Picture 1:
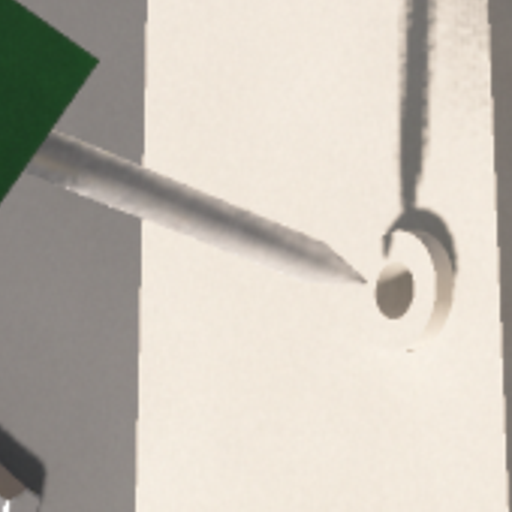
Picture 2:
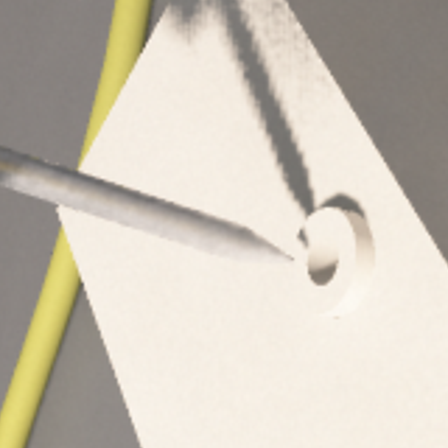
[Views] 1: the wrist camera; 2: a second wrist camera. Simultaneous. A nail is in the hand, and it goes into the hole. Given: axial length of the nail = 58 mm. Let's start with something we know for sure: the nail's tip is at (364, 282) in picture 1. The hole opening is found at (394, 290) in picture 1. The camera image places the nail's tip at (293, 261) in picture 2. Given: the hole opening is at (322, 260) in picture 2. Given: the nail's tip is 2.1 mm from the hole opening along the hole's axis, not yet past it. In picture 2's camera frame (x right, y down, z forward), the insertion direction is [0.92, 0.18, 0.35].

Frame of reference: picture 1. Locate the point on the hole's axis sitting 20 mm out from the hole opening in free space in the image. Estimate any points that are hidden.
(199, 298)
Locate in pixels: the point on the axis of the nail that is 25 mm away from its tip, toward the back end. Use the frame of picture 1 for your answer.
(112, 180)
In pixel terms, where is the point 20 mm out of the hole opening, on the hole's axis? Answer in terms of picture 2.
(139, 229)
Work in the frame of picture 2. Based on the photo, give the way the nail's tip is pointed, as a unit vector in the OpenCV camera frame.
[0.95, 0.31, 0.01]
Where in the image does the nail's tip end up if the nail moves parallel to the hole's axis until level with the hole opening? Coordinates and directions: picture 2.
(312, 264)
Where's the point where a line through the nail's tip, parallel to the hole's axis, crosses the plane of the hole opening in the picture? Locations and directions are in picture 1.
(383, 281)
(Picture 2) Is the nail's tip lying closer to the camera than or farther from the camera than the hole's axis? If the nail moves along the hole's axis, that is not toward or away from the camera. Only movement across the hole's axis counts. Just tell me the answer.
Farther
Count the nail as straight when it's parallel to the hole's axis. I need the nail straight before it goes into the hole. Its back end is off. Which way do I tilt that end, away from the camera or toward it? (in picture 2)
Toward the camera.
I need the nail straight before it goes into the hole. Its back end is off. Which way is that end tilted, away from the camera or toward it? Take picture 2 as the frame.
Away from the camera.
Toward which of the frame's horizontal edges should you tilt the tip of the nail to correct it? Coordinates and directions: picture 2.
Toward the top edge
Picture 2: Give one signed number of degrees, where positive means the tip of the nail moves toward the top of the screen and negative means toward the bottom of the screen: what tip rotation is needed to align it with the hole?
8.6
